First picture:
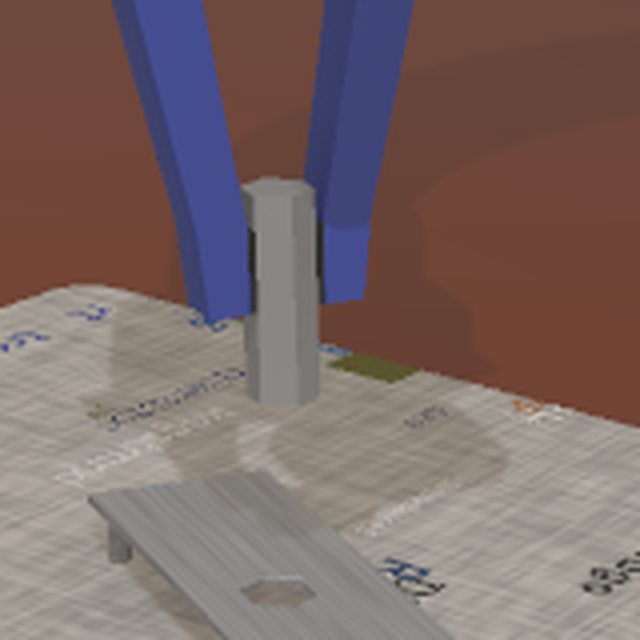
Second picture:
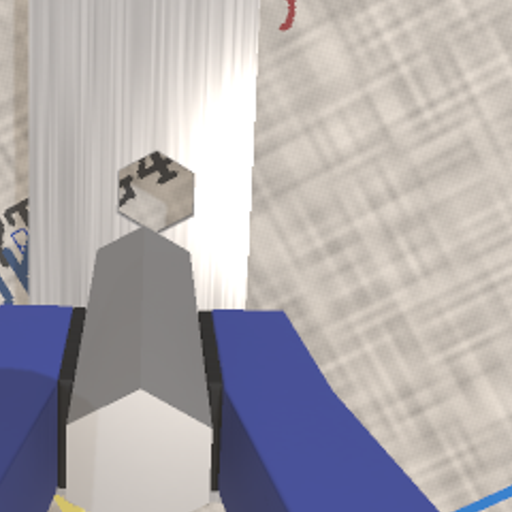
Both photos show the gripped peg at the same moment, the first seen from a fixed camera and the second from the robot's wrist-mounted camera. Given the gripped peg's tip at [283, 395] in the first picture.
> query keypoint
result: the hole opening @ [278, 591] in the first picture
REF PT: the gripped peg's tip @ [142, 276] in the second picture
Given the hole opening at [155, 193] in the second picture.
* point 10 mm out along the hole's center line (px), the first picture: [279, 548]
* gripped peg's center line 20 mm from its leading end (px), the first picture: [280, 303]
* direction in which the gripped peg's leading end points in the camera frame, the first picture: [-0.06, 0.93, 0.35]
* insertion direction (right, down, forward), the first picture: [-0.12, 0.93, 0.35]
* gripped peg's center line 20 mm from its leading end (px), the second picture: [141, 341]
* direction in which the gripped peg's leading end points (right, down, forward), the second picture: [0.00, -0.22, 0.98]
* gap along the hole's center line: 4.42 cm
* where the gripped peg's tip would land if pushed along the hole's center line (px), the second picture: [155, 195]
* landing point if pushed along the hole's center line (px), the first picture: [277, 591]
